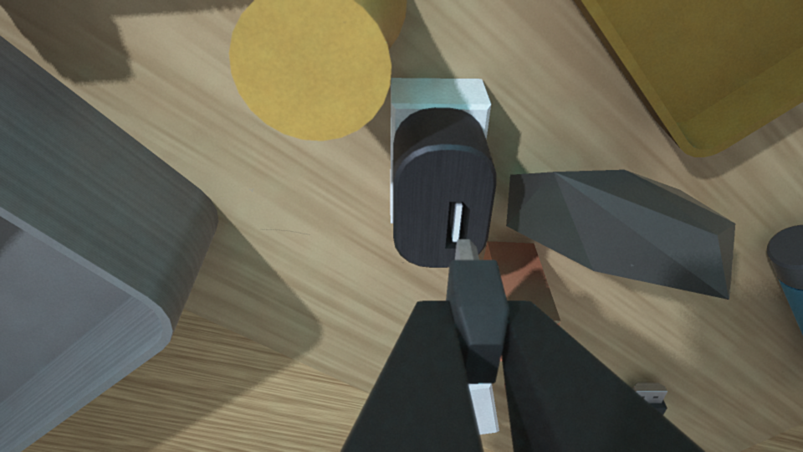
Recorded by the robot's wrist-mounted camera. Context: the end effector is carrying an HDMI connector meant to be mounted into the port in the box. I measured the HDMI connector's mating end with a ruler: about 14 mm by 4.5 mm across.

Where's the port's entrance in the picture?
(457, 226)

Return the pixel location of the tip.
(464, 262)

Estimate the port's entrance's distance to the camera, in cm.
13.2 cm

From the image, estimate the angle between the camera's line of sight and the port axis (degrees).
38.3°

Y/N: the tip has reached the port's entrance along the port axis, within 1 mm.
No

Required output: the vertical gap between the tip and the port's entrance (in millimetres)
14.1 mm

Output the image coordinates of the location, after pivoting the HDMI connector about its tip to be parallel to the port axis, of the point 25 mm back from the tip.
(479, 349)

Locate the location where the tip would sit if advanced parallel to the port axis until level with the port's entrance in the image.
(457, 225)

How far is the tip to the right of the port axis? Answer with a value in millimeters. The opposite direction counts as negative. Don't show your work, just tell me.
0.0

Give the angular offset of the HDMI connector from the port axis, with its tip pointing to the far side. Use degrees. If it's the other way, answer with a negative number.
+0.1

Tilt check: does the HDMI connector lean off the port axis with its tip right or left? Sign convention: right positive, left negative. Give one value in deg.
-0.3
